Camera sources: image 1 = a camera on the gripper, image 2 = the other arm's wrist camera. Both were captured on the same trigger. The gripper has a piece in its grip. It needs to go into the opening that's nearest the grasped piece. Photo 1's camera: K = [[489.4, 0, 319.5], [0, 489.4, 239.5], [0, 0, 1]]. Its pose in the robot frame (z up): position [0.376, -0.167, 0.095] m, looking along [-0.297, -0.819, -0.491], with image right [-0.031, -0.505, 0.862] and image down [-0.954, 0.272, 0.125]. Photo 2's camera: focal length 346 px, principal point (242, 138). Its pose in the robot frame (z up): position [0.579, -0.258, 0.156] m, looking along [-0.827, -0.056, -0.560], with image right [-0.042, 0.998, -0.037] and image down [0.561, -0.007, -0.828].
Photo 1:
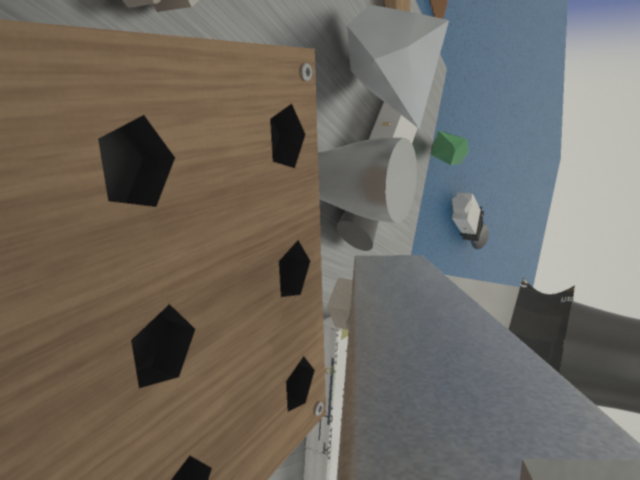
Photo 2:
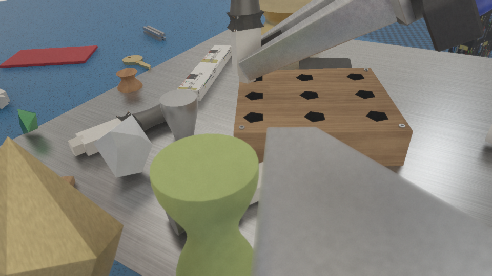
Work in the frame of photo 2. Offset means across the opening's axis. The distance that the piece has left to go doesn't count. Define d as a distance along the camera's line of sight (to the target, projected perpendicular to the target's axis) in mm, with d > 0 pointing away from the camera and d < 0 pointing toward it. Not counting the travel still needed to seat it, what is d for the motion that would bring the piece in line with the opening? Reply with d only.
-8.9
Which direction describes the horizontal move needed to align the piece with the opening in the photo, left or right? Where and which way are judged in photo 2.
Right
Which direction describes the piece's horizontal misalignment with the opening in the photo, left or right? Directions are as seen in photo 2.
Left
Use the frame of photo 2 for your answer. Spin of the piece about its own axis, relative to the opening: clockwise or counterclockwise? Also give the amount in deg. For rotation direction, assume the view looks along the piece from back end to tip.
counterclockwise, 25°
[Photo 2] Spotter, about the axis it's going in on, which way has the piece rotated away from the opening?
Counterclockwise
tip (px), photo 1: (339, 300)
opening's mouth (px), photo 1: (294, 270)
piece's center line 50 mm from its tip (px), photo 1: (549, 345)
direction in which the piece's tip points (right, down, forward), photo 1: [-0.86, -0.13, 0.49]
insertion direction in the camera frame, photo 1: [-0.86, -0.12, 0.49]
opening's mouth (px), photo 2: (254, 95)
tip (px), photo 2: (247, 80)
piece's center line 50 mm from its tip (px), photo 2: (245, 16)
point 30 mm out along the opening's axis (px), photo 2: (254, 60)
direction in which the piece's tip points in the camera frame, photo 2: [0.04, 0.83, 0.56]
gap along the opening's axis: 0.0097 m
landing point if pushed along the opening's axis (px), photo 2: (247, 91)
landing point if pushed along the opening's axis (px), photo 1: (307, 293)
